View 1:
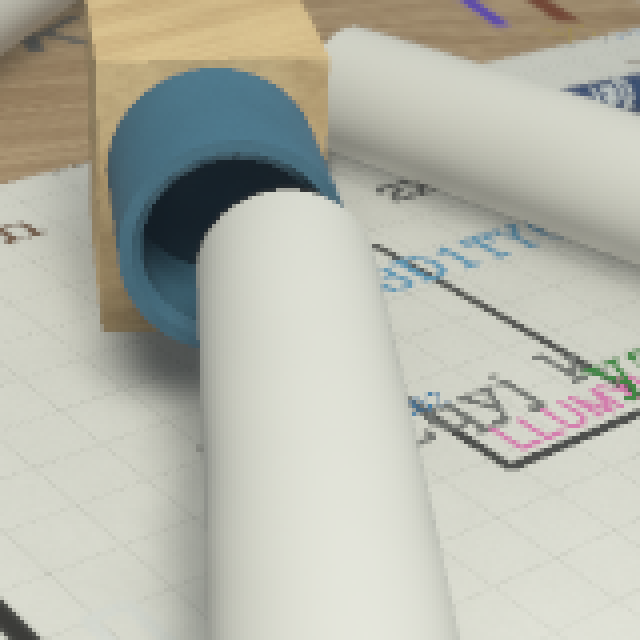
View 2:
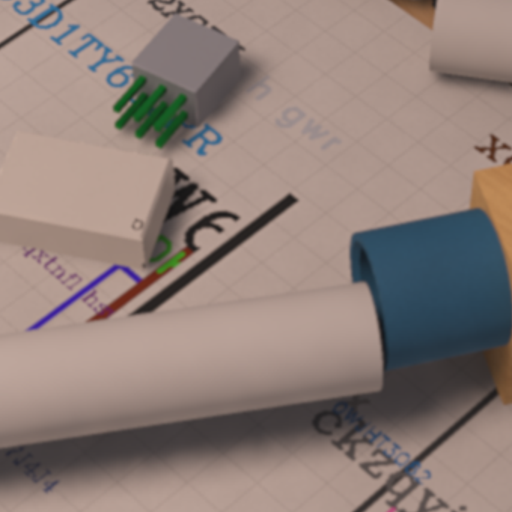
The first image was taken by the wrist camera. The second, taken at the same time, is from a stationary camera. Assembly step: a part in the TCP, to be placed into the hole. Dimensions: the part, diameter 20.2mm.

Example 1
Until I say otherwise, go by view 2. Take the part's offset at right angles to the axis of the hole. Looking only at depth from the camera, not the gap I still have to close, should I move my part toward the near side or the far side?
Toward the far side.
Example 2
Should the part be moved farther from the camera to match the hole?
Yes
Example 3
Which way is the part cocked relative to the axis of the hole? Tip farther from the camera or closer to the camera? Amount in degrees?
closer, 3°
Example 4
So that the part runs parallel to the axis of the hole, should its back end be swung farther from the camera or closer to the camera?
closer
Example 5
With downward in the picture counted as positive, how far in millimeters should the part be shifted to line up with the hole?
-6 mm
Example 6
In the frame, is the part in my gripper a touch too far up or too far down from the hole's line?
down
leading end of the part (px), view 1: (286, 272)
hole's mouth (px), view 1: (234, 248)
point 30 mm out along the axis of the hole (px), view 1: (269, 382)
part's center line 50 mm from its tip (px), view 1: (319, 528)
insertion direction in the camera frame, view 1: [0.01, -0.55, 0.83]
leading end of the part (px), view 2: (371, 336)
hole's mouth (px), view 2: (368, 302)
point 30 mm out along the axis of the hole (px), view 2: (209, 335)
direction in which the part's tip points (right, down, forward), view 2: [0.99, -0.15, 0.09]
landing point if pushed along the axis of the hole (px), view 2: (376, 335)
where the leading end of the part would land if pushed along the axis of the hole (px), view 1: (285, 269)
